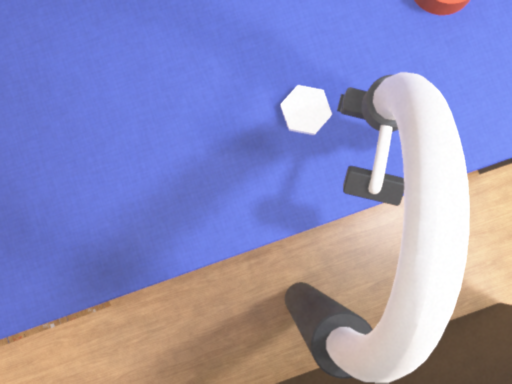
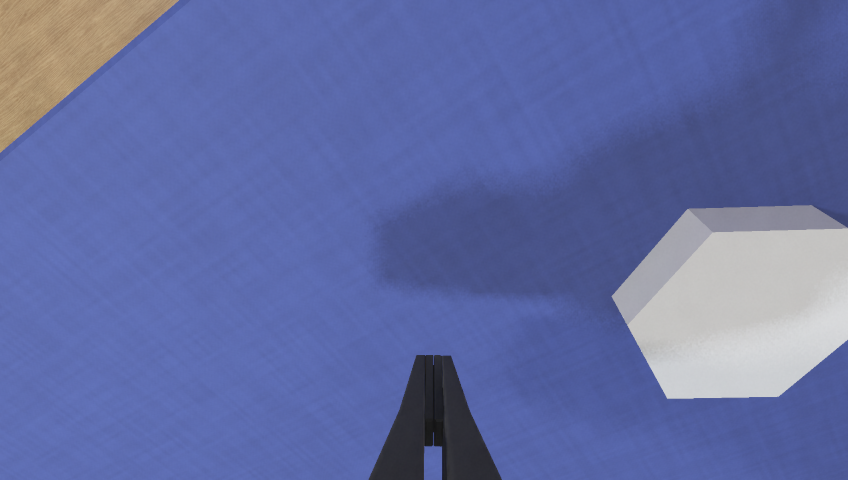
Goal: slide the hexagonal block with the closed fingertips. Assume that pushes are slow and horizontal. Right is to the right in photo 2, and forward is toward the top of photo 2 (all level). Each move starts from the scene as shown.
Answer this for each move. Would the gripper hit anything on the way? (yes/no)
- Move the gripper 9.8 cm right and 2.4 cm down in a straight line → yes
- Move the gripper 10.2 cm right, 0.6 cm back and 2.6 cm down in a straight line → yes
